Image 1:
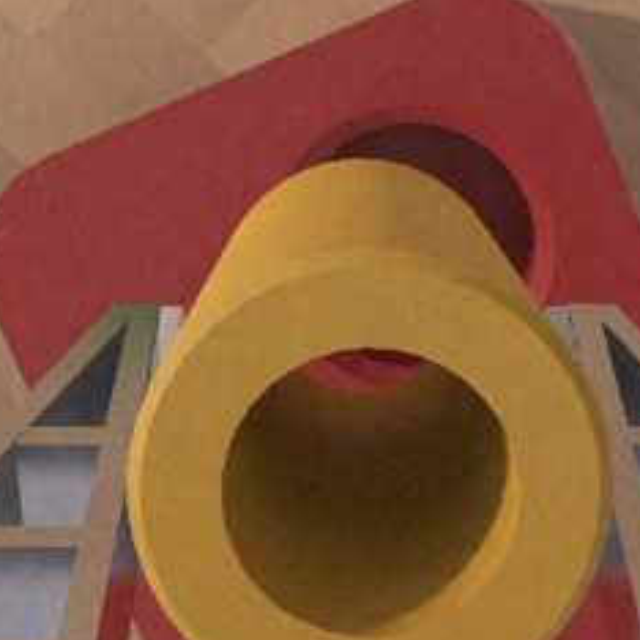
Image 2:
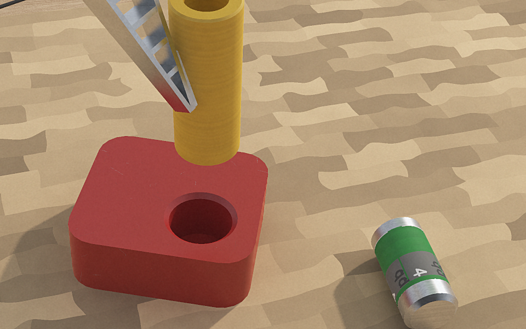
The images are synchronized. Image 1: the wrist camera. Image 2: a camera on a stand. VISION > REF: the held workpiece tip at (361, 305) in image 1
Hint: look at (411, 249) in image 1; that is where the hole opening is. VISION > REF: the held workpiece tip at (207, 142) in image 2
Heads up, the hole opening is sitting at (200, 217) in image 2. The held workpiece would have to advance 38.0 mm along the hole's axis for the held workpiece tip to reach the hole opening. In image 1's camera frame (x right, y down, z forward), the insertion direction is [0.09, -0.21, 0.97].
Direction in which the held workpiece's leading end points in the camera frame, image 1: [0.00, -0.20, 0.98]
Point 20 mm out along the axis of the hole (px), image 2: (202, 180)

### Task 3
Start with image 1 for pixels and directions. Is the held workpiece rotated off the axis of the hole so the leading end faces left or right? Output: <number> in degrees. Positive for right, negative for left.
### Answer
-5

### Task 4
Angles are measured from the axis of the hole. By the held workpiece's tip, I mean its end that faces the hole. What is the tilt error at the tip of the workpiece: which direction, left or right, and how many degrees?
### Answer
Left, 5°
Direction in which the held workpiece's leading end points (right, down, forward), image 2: [-0.04, 0.70, 0.71]
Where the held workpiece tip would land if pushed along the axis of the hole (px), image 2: (203, 214)
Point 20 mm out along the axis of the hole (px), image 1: (399, 276)
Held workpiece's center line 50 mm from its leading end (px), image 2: (206, 34)
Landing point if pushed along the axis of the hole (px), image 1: (391, 249)
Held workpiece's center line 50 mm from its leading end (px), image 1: (367, 433)

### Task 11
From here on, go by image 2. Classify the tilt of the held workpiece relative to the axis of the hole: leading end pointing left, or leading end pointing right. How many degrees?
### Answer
Right, 2°

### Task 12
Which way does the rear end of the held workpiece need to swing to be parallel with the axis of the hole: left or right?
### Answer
Right
